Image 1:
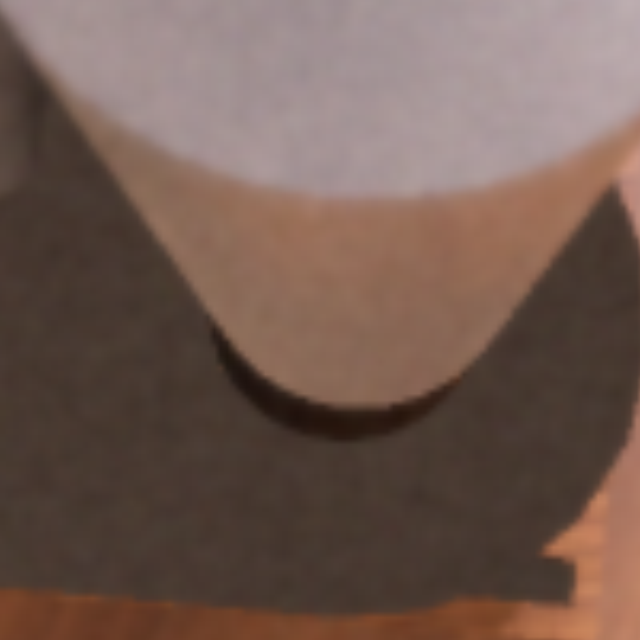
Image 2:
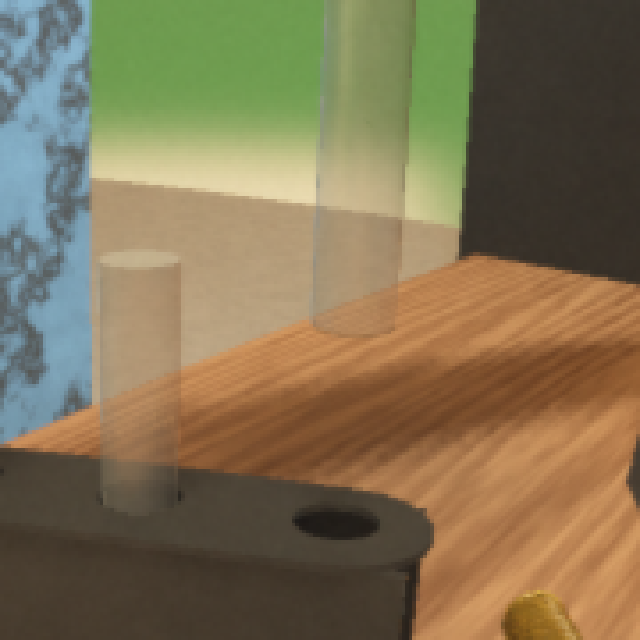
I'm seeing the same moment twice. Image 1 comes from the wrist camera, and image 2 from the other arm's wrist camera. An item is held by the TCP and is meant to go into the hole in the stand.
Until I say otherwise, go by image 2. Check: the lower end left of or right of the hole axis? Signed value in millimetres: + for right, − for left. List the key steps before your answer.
Lower end at (352, 328), hole at (336, 521)
Gap along the axis ≈ 41.2 mm
Pushed straight in, it lands at (340, 522)
Its miss has a component of 3.9 px right
Scale that way ≈ 4.87 px/mm
Offset = 3.9 / 4.87 = 0.8 mm
Answer: 0.8
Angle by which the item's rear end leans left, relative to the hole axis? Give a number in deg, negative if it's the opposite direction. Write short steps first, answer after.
Lower end at (352, 328)
50 mm back along its center line: (367, 68)
If it were straight, that would be at (367, 68)
The difference has a component of 0.1 px left
At about 5.52 px/mm, that's 0.1 / 5.52 = 0.0 mm
Its rear end leans asin(0.0 / 50) = 0° that way
Answer: 0
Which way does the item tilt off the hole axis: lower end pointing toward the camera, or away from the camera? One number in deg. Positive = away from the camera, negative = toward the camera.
0
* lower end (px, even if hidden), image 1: (360, 249)
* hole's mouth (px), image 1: (346, 301)
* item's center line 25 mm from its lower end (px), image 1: (362, 192)
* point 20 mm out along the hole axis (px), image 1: (345, 276)
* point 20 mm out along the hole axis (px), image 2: (342, 429)
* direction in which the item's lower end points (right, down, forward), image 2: [-0.04, 0.89, 0.46]
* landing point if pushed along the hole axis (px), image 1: (359, 308)
